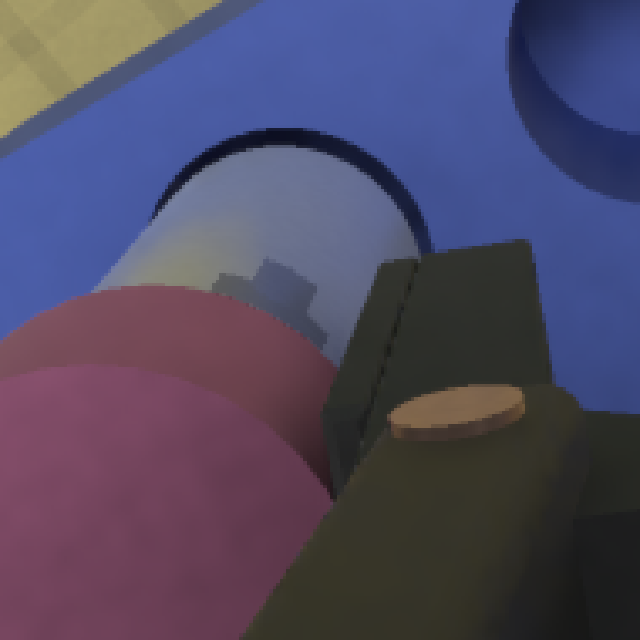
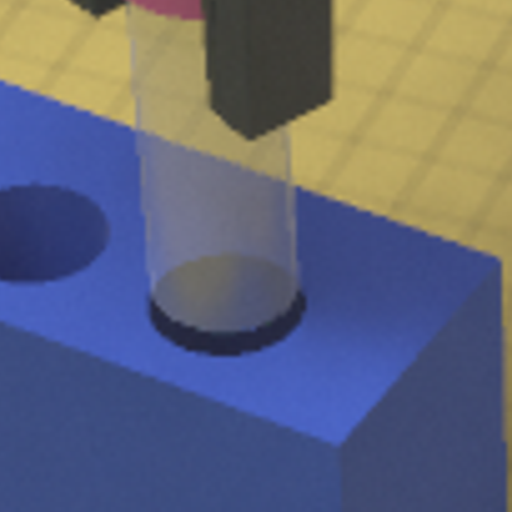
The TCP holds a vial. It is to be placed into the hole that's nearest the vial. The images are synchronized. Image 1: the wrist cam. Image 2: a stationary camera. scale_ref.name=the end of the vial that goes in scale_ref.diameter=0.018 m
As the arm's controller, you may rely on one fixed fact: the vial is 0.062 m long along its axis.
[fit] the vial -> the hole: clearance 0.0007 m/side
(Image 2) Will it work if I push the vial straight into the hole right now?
Yes. It's lined up and straight, so push it straight in.
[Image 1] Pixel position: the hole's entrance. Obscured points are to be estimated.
(288, 273)
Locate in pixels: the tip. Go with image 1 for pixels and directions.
(285, 280)
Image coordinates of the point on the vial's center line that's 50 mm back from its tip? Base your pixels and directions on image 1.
(153, 526)
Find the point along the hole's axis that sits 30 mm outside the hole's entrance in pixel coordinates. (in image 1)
(221, 396)
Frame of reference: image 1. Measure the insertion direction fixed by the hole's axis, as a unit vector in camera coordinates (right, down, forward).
[0.01, -0.23, 0.97]
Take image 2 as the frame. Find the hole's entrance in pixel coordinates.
(226, 304)
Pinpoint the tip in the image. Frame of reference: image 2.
(225, 290)
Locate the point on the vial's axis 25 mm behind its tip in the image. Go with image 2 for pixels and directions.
(212, 123)
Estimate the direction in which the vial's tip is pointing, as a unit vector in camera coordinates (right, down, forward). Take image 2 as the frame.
[-0.04, 0.63, 0.78]
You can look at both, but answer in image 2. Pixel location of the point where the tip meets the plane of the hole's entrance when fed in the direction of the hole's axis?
(226, 304)
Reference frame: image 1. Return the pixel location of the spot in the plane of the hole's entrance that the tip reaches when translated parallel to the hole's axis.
(289, 273)
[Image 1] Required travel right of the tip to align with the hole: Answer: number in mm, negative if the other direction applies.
0
